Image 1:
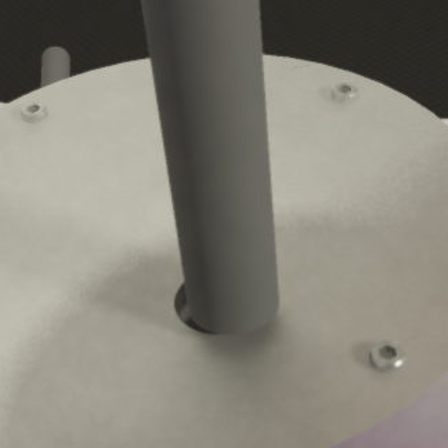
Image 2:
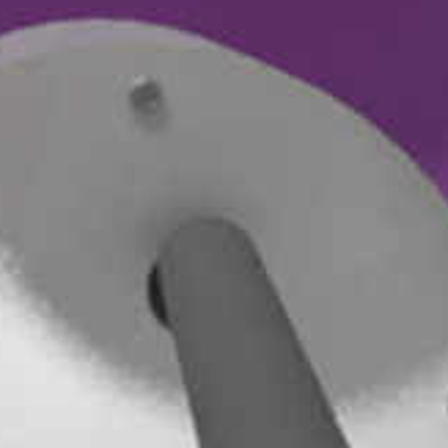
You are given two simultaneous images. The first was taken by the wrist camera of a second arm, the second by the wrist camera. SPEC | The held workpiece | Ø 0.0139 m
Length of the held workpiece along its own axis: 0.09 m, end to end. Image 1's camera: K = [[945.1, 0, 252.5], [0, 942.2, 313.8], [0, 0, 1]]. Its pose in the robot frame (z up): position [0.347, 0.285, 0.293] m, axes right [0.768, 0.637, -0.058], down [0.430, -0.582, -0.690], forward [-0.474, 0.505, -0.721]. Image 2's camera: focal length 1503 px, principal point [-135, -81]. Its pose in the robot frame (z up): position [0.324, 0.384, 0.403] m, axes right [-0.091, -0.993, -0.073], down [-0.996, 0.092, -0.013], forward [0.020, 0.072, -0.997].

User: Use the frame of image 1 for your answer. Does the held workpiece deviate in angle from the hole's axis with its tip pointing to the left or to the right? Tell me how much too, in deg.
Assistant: 0°
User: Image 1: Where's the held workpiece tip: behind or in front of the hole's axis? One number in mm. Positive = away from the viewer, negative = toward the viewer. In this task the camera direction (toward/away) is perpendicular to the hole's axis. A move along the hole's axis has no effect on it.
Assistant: -4
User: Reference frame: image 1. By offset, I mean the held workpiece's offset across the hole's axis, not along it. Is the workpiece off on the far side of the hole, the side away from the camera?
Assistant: No
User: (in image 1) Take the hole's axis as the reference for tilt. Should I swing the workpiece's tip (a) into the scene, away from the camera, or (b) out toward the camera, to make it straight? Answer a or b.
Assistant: a
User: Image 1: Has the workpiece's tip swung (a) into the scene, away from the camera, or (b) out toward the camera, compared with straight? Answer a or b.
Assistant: b
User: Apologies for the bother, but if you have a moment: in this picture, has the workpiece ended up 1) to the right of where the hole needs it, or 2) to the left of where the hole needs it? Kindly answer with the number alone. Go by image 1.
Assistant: 1
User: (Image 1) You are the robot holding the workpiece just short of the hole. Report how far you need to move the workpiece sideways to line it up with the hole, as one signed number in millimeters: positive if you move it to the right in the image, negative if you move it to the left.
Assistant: -2 mm
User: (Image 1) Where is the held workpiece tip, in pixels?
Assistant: [233, 303]
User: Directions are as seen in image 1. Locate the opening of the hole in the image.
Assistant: [221, 299]
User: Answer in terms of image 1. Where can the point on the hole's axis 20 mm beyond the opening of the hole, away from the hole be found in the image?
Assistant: [209, 200]
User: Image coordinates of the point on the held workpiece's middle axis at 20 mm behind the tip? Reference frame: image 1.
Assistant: [221, 194]
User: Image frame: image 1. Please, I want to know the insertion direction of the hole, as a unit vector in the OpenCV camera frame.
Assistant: [0.06, 0.69, 0.72]
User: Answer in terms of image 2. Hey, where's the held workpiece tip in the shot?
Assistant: [208, 266]
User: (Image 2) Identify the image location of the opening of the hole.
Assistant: [199, 290]
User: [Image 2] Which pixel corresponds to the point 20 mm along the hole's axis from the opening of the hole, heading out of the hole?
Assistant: [223, 327]
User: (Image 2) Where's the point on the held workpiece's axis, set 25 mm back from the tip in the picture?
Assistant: [228, 324]
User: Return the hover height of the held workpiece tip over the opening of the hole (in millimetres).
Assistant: 2
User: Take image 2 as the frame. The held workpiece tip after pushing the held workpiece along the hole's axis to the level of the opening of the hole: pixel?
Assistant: [206, 262]
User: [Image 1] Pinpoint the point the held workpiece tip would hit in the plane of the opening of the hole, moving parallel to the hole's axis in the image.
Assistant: [234, 314]
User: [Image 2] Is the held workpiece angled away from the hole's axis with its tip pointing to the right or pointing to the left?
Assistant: Right
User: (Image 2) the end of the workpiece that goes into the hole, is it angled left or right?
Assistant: right
